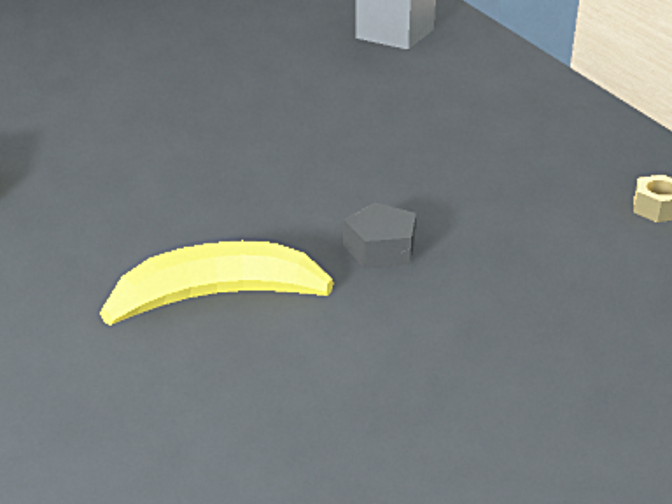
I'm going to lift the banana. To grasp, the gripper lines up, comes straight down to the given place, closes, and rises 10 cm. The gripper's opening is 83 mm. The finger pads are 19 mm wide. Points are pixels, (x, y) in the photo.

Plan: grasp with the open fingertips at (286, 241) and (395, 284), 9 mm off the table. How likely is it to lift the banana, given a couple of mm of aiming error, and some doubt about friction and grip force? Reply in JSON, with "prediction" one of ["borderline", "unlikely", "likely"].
{"prediction": "unlikely"}
